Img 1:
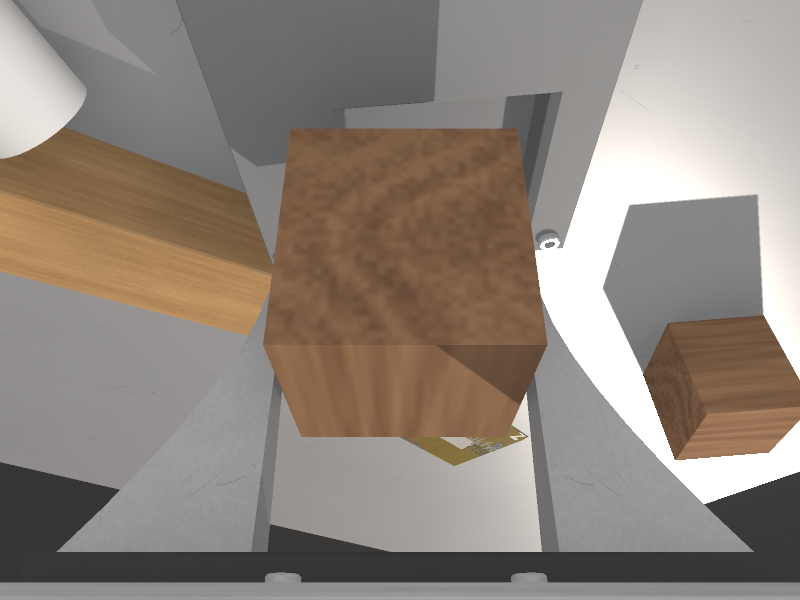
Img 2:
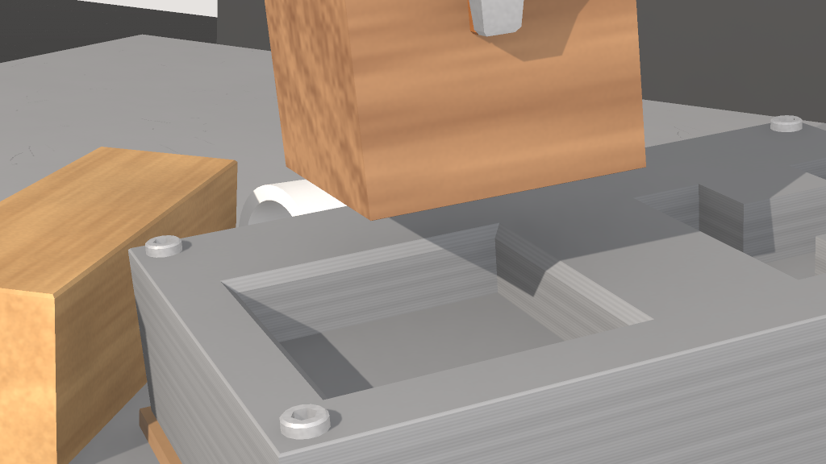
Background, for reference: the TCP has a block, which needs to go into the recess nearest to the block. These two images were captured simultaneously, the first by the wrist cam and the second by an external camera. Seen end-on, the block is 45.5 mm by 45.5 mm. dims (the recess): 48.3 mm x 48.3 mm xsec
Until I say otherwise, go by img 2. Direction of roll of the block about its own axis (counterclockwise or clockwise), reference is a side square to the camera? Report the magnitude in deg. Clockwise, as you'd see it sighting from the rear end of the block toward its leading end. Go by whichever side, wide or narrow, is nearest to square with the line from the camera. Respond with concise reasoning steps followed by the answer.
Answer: Across its leading end, its midline runs from (324, 191) to (579, 144)
Square to the camera, that would run from (318, 180) to (593, 153)
So it's rolled about 21° counterclockwise
Answer: counterclockwise, 21°
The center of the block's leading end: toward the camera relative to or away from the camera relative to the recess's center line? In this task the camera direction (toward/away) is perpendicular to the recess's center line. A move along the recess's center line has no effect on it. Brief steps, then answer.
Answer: Img 2: leading end at (455, 167), recess at (423, 298)
Img 1: leading end at (403, 201), recess at (444, 178)
Let g be the gap along the axis, d the offset away from img 2's camera, and s the offset to the right in img 2
s ≈ 6.6 mm
In img 2 it looks 21.3 mm out along the axis: 0.93 g + 0.38 d - 0.01 s = 21.3
In img 1 it looks -10.1 mm across the axis (right is positive): -0.87 d + 0.5 s = -10.1
Solving: g = 16.7 mm, d = 15.4 mm
Answer: away
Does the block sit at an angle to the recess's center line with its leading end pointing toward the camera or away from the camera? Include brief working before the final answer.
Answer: Leading end at (455, 167)
20 mm back along its center line: (443, 46)
If it were straight, that would be at (448, 47)
The difference has a component of 1.8 px away from the camera
At about 1.31 px/mm, that's 1.8 / 1.31 = 1.4 mm
Its rear end leans asin(1.4 / 20) = 4° that way, so its leading end points toward the camera
Answer: toward
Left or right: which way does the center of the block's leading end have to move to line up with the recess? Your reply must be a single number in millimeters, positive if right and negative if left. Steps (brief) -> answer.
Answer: Leading end at (455, 167), recess at (423, 298)
Gap along the axis ≈ 16.7 mm
Pushed straight in, it lands at (461, 261)
Its miss has a component of 40.3 px right
Scale that way ≈ 6.12 px/mm
Offset = 40.3 / 6.12 = 6.6 mm
Answer: -6.6
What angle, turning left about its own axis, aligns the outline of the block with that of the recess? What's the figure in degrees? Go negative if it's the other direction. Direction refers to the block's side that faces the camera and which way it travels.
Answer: -2
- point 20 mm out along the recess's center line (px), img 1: (453, 240)
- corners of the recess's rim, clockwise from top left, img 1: (342, 115), (552, 98), (523, 228), (360, 241)
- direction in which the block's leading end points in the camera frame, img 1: [0.00, -0.86, 0.52]
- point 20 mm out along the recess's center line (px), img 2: (414, 178)
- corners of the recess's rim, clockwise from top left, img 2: (234, 282), (494, 227), (635, 317), (331, 391)
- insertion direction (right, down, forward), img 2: [0.07, 0.94, 0.33]
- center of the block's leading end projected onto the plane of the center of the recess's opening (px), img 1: (398, 149)
